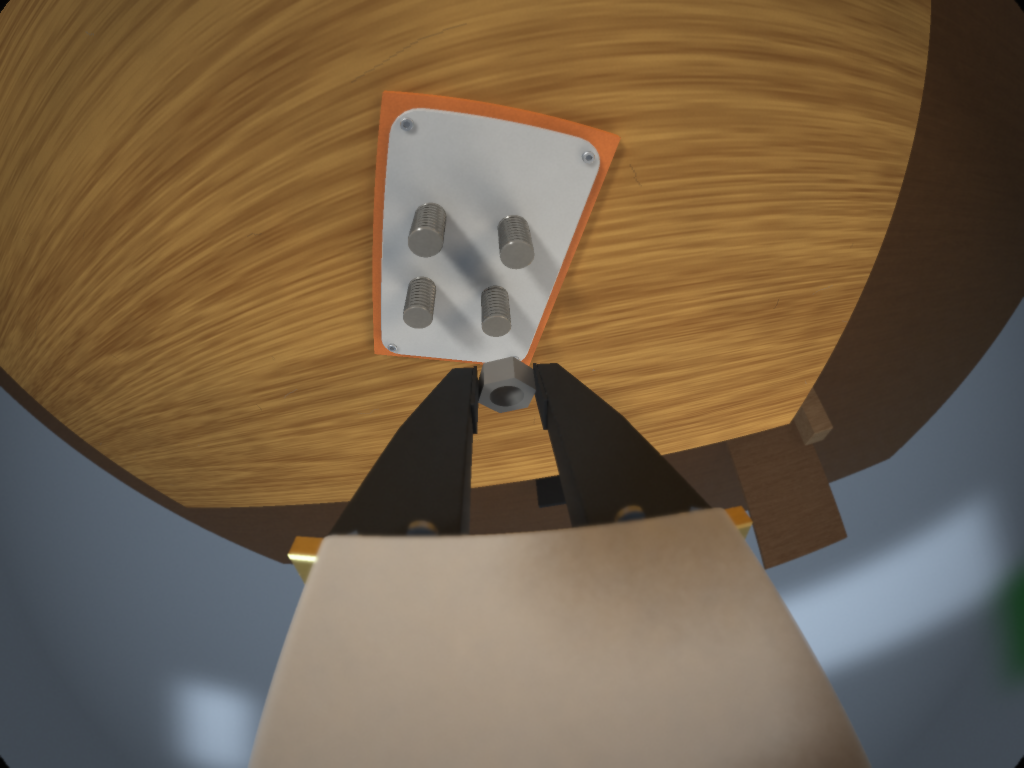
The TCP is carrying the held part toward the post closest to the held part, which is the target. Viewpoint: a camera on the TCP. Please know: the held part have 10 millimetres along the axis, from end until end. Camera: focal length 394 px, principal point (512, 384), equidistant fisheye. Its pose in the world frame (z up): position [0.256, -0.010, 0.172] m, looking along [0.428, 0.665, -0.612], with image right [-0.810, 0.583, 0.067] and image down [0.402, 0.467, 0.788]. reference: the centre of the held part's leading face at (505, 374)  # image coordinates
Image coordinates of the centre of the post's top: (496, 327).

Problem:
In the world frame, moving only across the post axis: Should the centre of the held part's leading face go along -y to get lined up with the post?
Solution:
yes
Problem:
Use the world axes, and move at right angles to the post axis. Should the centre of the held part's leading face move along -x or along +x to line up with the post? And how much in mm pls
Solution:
4 mm -x
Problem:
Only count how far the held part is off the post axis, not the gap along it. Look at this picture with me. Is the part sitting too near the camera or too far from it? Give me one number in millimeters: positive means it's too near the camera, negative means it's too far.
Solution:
-10 mm
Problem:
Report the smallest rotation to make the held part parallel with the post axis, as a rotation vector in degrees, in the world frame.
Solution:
[0, 0, 0]
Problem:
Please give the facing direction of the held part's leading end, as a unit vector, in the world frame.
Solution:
[0.00, 0.00, -1.00]
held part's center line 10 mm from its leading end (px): (506, 396)
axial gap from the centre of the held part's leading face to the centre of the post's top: 16 mm
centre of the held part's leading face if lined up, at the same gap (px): (498, 358)
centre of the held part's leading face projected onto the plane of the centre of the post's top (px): (503, 343)
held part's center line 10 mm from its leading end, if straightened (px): (506, 396)
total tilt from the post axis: 0°
